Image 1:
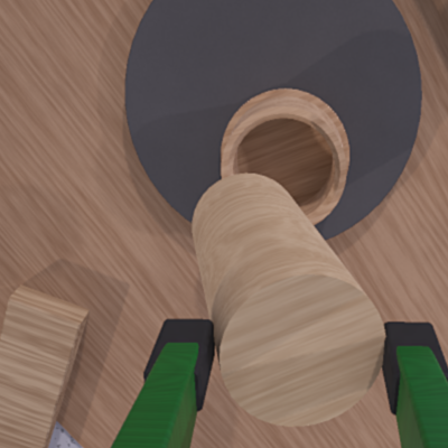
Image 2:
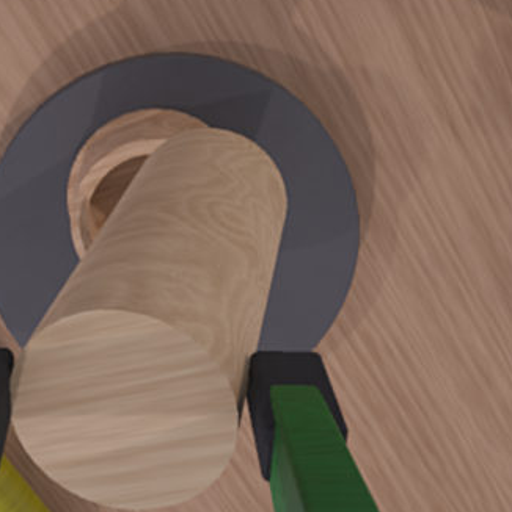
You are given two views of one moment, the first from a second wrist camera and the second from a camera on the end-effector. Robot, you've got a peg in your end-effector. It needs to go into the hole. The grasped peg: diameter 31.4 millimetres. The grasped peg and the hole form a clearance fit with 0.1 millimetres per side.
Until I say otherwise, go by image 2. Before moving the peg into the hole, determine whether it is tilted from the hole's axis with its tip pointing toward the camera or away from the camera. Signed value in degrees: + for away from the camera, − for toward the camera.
0
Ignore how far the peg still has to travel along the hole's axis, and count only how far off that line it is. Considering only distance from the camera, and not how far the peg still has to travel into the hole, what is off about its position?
It is too close to the camera
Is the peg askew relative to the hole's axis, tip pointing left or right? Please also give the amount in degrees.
right, 12 degrees
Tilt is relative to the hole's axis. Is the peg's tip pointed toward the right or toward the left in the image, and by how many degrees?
Toward the right, 12°
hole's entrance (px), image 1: [283, 172]
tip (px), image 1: [246, 227]
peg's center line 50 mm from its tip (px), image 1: [274, 290]
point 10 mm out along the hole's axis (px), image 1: [282, 181]
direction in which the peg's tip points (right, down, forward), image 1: [-0.17, -0.45, 0.88]
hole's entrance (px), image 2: [155, 223]
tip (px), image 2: [208, 204]
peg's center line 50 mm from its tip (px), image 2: [164, 310]
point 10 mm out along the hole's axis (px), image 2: [155, 238]
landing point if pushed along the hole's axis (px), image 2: [203, 176]
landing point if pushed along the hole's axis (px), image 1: [250, 207]
